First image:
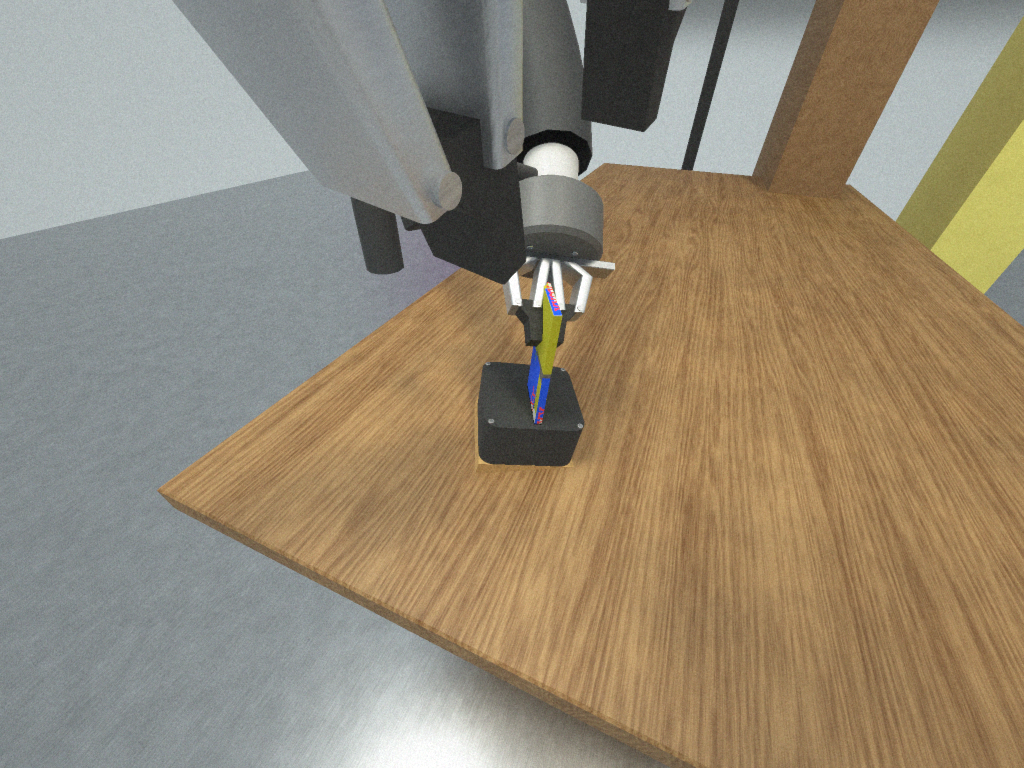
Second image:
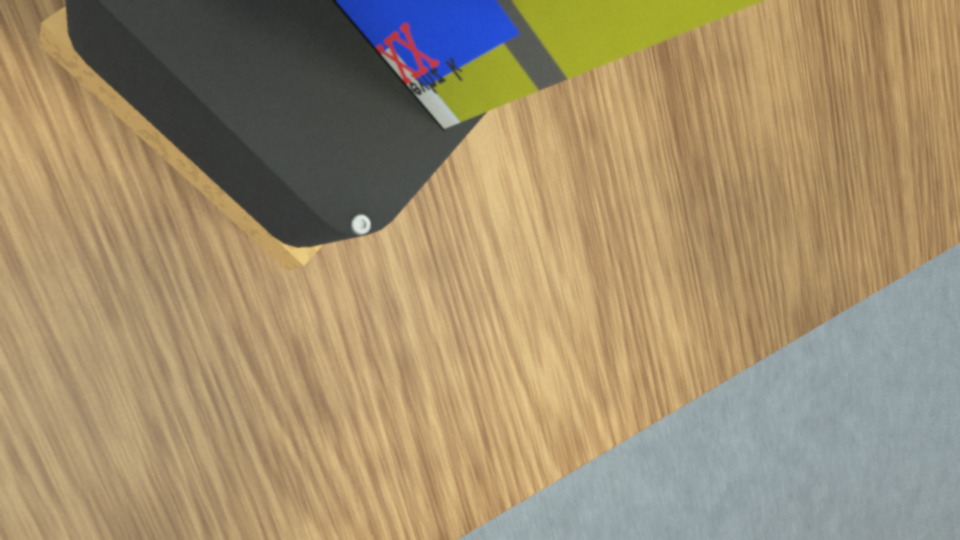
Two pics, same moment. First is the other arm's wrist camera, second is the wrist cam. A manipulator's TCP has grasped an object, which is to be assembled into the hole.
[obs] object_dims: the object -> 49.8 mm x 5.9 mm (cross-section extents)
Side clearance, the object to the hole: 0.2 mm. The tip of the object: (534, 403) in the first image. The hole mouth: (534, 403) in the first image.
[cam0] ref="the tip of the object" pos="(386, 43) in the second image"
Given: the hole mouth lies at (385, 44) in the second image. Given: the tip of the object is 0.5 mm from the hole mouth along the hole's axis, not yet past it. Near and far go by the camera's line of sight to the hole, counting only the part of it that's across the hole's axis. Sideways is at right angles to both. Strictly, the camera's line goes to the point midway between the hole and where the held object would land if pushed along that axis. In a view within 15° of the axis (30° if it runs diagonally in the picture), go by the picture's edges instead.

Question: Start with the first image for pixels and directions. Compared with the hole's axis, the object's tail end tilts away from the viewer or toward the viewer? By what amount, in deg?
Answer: 1 degree toward
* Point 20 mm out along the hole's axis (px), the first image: (538, 385)
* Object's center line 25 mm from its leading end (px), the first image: (537, 380)
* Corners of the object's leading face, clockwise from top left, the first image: (527, 384), (533, 384), (541, 423), (534, 423)
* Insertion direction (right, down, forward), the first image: [-0.17, 0.77, 0.62]
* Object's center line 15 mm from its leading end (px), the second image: (411, 23)
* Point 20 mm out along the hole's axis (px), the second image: (423, 12)
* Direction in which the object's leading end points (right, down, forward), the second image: [-0.50, -0.01, 0.87]
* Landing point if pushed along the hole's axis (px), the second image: (385, 44)
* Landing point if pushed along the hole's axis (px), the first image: (534, 403)
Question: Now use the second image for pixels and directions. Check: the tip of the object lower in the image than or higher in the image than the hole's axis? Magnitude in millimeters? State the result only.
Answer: 0 mm
